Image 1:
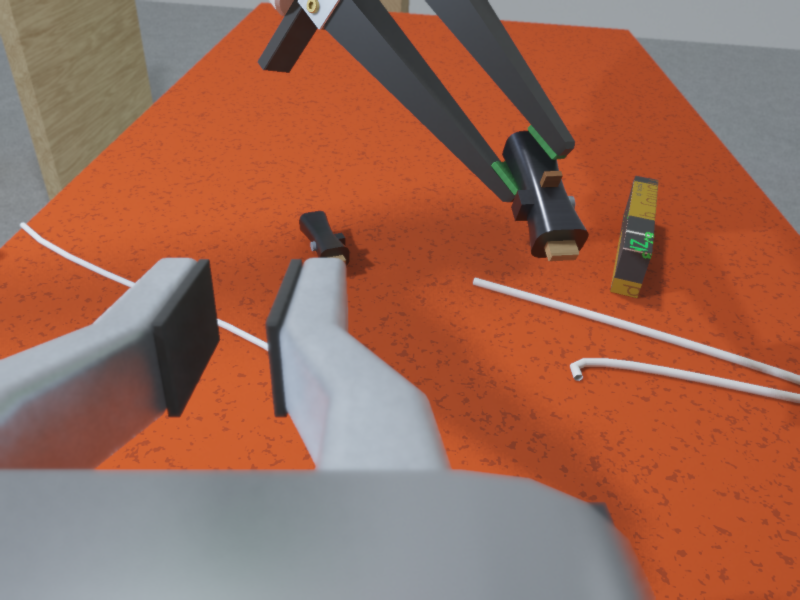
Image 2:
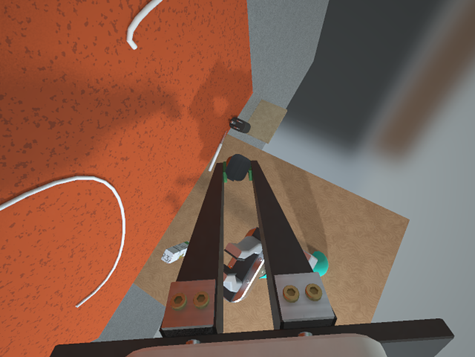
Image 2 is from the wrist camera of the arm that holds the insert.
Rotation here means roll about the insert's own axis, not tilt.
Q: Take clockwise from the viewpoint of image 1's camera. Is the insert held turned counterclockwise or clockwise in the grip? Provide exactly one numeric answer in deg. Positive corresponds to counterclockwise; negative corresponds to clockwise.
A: 31

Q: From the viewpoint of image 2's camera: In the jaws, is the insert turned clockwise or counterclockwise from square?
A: Clockwise

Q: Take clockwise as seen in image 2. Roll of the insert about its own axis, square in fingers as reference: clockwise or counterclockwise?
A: Clockwise

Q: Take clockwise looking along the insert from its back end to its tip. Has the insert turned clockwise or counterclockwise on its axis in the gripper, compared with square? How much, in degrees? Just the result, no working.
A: Clockwise, 31°
